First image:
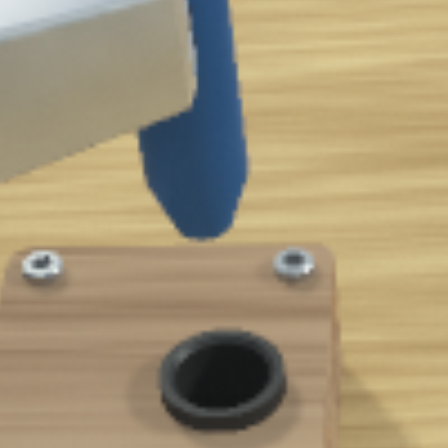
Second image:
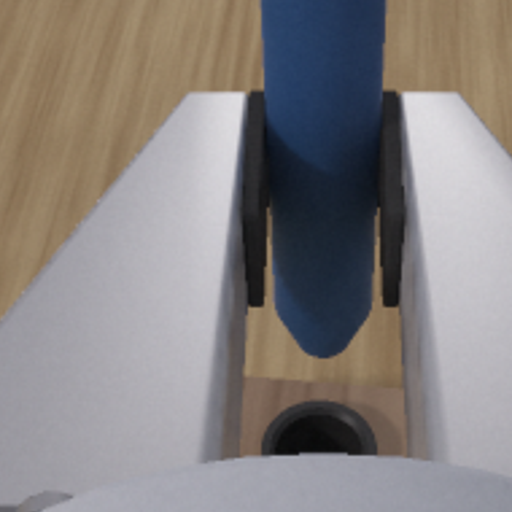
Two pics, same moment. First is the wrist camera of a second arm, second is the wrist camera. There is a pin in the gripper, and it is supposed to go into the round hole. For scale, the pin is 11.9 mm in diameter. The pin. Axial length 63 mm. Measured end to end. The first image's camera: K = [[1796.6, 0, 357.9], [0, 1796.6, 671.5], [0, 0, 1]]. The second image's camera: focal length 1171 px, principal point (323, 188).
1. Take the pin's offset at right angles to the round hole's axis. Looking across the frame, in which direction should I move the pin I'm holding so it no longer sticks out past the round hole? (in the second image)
To the left.
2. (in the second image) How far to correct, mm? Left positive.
1 mm
